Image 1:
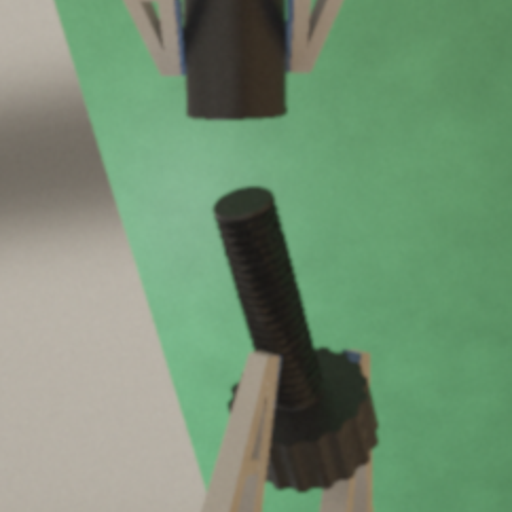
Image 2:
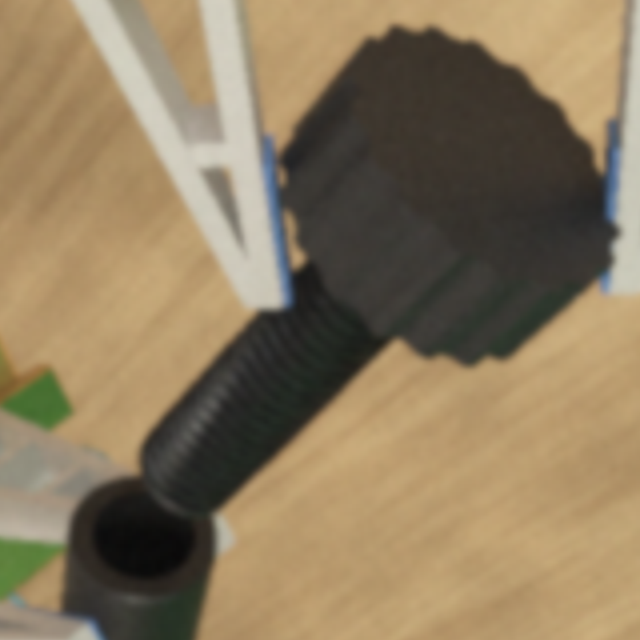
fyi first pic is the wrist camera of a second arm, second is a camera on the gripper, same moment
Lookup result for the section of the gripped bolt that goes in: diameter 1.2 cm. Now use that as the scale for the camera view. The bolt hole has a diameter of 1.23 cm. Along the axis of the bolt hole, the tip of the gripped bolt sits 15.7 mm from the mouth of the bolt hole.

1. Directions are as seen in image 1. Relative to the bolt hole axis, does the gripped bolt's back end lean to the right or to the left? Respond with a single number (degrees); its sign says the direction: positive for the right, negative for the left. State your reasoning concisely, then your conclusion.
Tip at (242, 200)
50 mm back along its center line: (302, 413)
If it were straight, that would be at (248, 464)
The difference has a component of 57.7 px to the right
At about 5.14 px/mm, that's 57.7 / 5.14 = 11.2 mm
Its back end leans asin(11.2 / 50) = 13° that way, so its tip points to the left
Final answer: 13
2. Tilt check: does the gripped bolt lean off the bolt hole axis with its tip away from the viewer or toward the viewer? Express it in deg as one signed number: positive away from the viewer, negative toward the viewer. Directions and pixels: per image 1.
-17
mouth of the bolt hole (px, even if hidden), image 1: (236, 116)
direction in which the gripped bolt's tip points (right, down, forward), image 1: [-0.27, -0.90, -0.35]
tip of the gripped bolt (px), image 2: (184, 472)
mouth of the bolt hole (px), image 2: (144, 534)
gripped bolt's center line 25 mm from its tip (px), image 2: (302, 349)
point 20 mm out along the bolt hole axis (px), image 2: (161, 433)
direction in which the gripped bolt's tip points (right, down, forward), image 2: [-0.54, 0.53, 0.65]
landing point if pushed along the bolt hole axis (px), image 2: (169, 549)
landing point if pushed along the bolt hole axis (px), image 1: (240, 114)
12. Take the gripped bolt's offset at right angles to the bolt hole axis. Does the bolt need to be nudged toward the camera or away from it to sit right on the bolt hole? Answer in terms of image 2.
Away from it
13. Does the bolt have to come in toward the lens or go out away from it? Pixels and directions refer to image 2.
out
